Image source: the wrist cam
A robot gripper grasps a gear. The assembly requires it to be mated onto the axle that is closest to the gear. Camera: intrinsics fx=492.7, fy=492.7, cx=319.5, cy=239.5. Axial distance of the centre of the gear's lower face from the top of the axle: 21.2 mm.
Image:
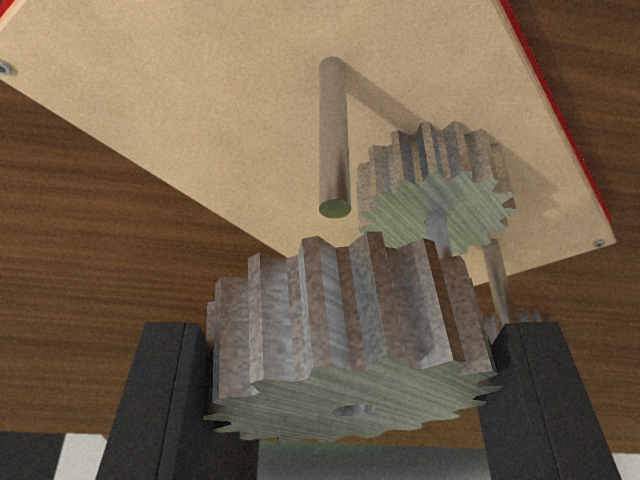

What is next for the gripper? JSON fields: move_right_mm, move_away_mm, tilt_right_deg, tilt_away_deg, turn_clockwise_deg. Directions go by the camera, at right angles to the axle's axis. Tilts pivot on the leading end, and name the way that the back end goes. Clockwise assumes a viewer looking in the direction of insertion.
{"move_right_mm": -0.5, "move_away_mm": 0.1, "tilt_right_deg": -5, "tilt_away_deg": 0, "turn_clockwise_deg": 0}
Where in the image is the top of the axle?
(335, 209)
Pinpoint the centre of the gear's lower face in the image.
(340, 304)
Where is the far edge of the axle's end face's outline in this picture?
(335, 218)
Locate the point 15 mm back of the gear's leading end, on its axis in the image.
(350, 389)
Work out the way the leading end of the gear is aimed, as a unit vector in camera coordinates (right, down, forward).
[-0.09, -0.83, 0.54]
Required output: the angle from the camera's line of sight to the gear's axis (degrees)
65°
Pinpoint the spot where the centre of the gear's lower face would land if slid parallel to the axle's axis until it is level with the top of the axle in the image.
(337, 208)
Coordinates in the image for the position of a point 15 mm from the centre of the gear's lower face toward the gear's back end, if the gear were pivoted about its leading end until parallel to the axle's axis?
(342, 389)
